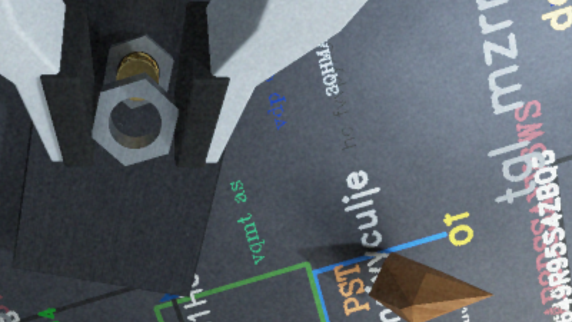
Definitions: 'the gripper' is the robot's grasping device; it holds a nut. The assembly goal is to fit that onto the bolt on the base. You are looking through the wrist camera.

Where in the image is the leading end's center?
(135,113)
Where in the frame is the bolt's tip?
(137,80)
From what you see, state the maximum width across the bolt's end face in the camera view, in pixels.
42
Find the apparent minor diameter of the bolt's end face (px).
42
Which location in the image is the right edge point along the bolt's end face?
(158,80)
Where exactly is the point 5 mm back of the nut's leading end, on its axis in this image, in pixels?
(135,119)
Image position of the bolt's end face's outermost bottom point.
(137,101)
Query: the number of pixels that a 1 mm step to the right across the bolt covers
4.4
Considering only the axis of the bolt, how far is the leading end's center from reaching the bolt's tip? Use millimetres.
Can't tell exactly when looking along the axis: roughly 6 to 19 mm. A side view would settle it.
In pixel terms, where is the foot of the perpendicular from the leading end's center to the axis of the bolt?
(136,86)
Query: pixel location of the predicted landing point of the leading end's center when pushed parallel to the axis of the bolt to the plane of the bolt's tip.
(136,105)
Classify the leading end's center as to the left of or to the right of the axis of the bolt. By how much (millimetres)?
0 mm
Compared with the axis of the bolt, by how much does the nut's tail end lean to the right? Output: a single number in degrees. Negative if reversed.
0
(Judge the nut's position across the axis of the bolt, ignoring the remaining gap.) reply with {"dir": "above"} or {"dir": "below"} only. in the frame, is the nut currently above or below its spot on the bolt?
{"dir": "below"}
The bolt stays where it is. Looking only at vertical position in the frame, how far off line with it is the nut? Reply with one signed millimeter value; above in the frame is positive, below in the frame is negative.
-6 mm
